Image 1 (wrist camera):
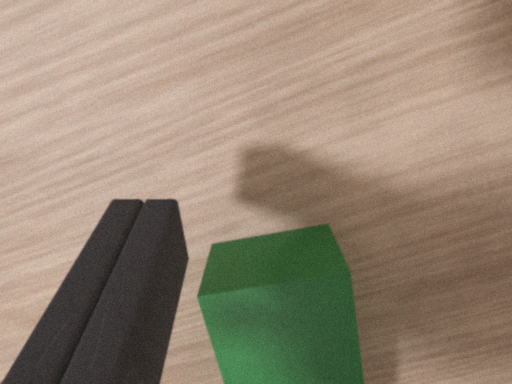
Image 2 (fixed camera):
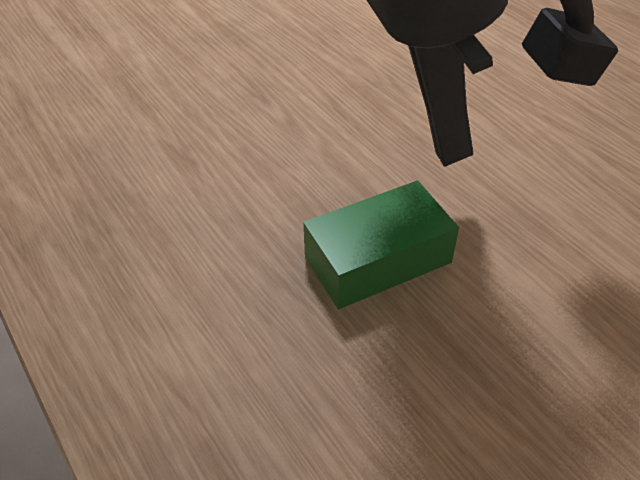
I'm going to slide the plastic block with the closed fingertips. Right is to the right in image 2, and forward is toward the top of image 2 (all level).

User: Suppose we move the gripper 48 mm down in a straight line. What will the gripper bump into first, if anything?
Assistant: The table
